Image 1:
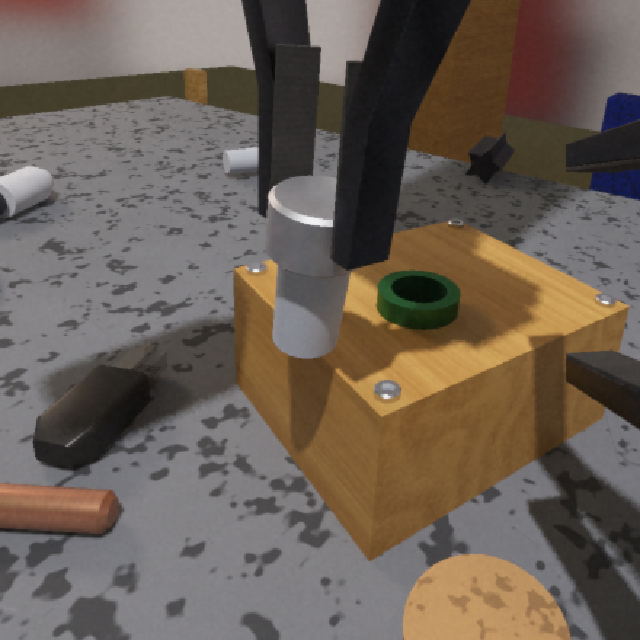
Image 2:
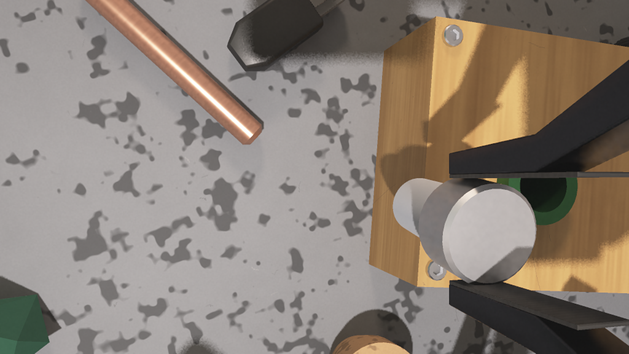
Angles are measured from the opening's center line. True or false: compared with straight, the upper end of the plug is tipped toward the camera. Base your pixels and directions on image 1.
True

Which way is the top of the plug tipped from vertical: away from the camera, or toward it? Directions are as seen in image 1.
toward

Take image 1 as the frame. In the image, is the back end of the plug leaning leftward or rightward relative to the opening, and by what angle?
Rightward, 5°

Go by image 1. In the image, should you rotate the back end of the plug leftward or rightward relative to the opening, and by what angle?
Leftward, 5°

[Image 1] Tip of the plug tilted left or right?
Left

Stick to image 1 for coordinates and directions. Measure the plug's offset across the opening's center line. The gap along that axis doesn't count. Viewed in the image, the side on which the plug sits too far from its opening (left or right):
Left

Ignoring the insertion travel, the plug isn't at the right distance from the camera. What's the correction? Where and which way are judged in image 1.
Move it farther from the camera.

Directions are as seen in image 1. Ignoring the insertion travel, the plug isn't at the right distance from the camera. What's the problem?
It's too close to the camera.

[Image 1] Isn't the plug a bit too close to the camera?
Yes
